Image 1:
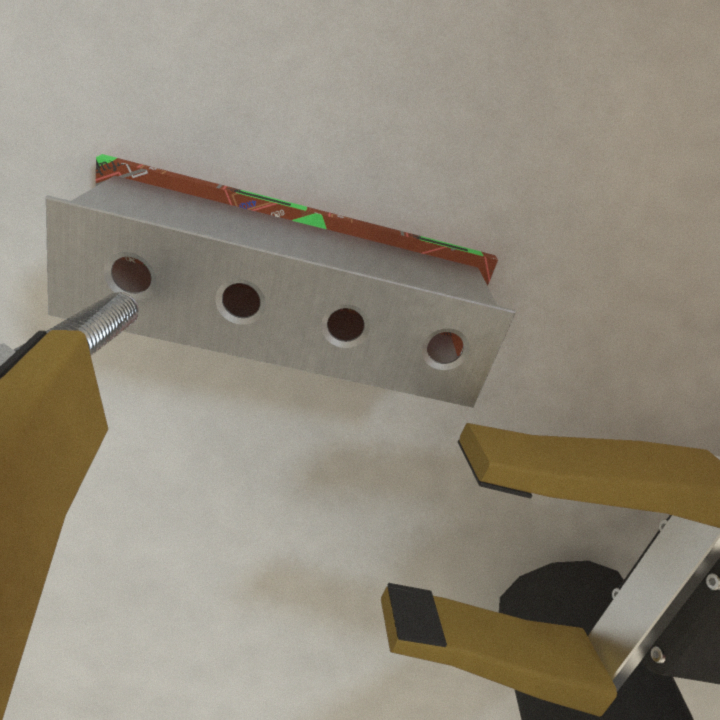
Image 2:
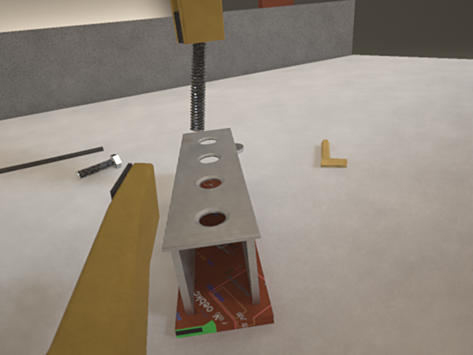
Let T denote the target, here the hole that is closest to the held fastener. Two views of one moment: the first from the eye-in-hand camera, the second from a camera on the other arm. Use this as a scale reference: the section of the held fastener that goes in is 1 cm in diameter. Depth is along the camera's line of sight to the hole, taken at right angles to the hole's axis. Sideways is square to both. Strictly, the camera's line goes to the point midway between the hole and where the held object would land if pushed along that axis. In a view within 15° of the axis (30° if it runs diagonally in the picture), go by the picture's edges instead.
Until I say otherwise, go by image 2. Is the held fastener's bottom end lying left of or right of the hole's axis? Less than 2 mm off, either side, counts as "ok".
Left
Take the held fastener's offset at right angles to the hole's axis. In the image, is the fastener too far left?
Yes
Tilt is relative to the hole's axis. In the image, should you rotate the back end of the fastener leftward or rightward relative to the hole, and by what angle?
Leftward, 9.9°
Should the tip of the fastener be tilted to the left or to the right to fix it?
The tip should be tilted to the right.
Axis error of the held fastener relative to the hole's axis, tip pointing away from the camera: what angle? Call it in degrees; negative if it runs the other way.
-1.5
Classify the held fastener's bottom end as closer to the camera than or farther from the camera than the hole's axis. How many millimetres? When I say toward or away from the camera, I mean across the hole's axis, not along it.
Closer, 0.7 mm
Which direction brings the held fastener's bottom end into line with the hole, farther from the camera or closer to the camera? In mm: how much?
Farther, 0.7 mm
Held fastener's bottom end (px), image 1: (121, 308)
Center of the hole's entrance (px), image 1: (130, 276)
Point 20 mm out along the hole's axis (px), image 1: (101, 306)
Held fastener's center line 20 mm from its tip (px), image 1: (89, 330)
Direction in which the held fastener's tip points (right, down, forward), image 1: [-0.01, -0.35, 0.94]
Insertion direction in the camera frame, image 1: [0.00, -0.50, 0.86]
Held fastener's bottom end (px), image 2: (197, 130)
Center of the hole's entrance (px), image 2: (208, 140)
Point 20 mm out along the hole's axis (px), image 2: (203, 110)
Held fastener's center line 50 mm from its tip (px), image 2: (198, 47)
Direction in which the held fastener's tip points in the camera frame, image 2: [-0.07, 0.91, 0.40]
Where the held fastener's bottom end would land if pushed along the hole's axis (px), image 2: (199, 141)
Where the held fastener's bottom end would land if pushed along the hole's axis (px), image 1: (132, 296)
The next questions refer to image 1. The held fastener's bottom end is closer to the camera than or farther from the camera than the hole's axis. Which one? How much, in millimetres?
Farther, 4.6 mm
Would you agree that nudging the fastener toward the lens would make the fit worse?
No
